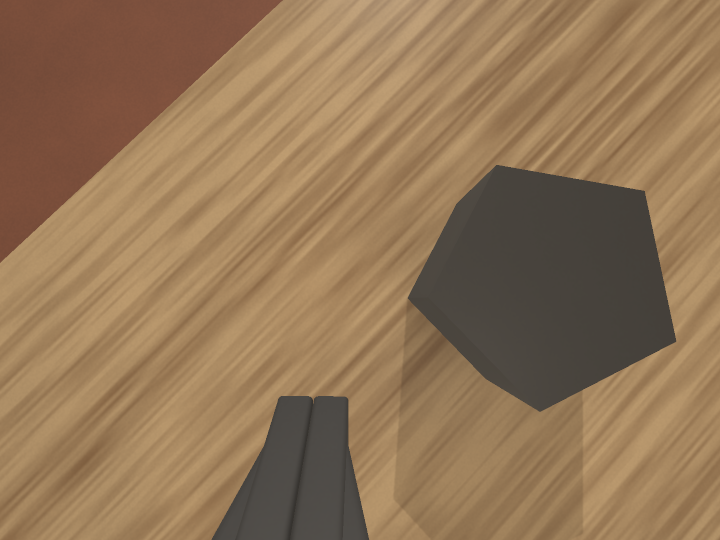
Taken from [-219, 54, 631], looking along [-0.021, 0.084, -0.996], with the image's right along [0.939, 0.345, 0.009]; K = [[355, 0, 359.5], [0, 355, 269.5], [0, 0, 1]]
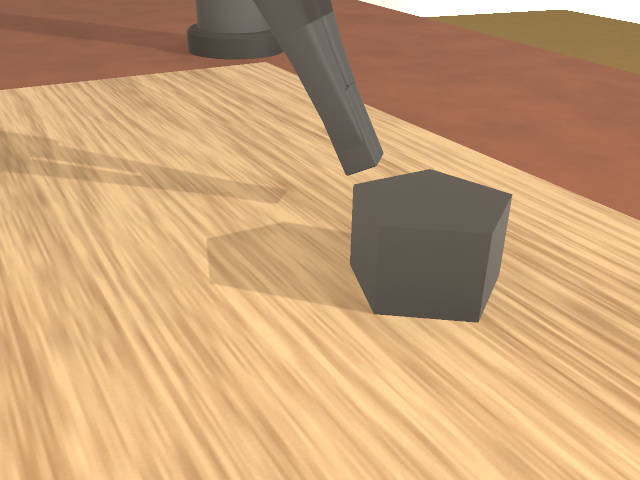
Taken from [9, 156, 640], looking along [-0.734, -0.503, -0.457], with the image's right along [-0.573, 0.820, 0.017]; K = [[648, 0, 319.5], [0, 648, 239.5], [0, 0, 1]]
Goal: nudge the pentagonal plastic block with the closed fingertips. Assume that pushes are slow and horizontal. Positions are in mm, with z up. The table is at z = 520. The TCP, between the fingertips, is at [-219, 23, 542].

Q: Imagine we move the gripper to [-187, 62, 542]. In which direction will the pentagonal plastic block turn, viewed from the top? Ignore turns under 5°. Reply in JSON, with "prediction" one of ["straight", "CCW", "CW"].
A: {"prediction": "straight"}

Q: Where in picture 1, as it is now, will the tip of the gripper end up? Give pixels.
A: [486, 314]

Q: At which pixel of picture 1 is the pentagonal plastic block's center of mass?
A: [523, 282]

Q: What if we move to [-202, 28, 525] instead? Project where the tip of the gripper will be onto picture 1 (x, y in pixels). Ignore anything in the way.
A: [380, 404]

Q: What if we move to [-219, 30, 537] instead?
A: [326, 386]

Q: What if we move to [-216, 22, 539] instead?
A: [325, 424]

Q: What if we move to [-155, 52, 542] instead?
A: [598, 396]

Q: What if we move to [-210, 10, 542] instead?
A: [328, 484]
